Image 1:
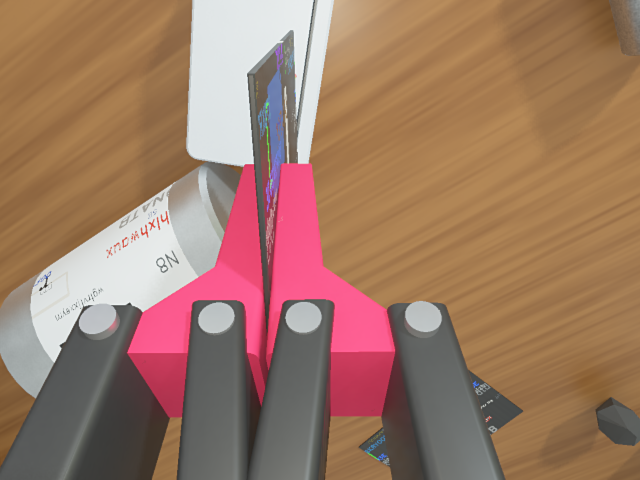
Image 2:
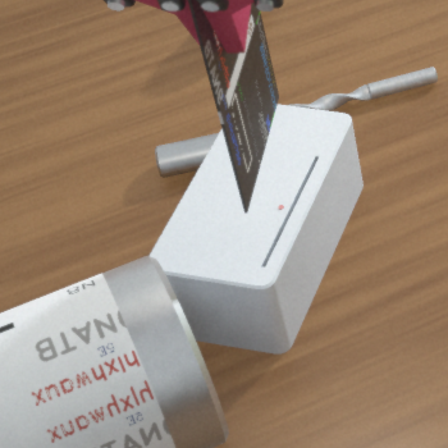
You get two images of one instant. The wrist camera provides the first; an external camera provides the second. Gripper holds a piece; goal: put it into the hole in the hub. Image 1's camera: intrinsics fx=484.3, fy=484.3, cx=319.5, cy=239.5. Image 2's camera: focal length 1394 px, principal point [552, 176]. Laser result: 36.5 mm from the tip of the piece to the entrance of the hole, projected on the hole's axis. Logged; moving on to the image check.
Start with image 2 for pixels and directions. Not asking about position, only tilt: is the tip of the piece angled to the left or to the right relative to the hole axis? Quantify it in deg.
0°
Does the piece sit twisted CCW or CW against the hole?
It sits twisted 10° CCW.
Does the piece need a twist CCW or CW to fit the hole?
It needs a 10° twist CW.
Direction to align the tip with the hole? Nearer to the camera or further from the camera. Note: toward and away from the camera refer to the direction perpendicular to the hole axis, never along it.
Further
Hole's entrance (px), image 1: [304, 77]
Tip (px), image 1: [295, 129]
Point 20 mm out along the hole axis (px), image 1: [302, 86]
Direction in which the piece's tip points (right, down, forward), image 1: [0.00, -0.45, 0.90]
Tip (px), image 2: [262, 152]
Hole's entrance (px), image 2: [291, 209]
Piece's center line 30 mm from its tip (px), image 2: [246, 83]
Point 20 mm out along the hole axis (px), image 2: [281, 168]
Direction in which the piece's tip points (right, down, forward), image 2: [0.03, 0.70, 0.71]
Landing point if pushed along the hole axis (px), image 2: [281, 229]
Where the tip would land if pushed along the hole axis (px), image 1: [300, 106]
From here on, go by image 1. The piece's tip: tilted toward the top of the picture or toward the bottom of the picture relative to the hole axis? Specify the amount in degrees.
Up, 1°
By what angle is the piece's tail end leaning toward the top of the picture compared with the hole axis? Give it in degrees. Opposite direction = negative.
-1
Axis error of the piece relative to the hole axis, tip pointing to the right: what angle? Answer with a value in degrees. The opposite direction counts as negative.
0
